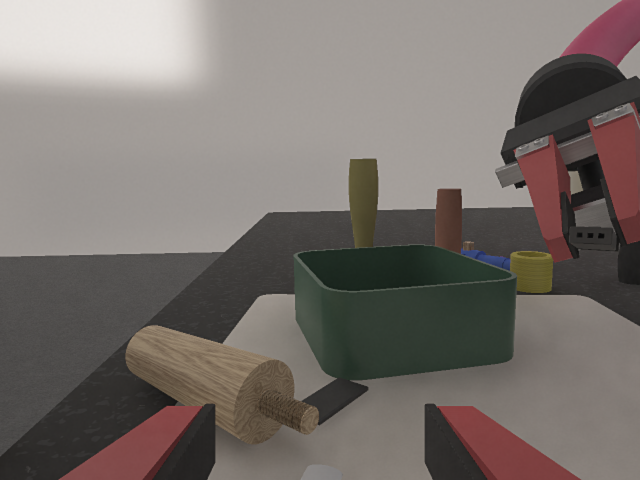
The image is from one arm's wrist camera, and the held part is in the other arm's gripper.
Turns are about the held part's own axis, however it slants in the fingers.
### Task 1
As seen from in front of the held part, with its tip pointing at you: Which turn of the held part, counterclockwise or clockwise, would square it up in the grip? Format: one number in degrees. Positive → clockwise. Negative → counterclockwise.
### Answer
-20

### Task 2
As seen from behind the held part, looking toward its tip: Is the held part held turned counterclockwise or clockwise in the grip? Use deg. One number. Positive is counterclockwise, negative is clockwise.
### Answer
20

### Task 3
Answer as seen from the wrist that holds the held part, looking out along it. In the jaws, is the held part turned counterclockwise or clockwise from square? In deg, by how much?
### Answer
counterclockwise, 20 degrees

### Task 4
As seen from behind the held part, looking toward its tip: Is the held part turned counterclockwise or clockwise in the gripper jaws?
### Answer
counterclockwise
